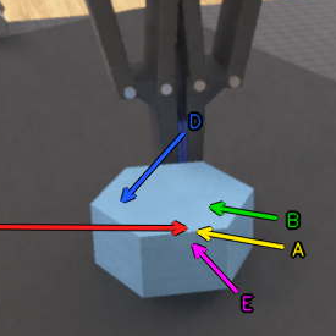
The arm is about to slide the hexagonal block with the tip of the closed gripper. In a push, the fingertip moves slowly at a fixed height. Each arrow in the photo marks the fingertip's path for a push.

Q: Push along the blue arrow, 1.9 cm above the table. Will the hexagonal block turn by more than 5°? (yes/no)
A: yes
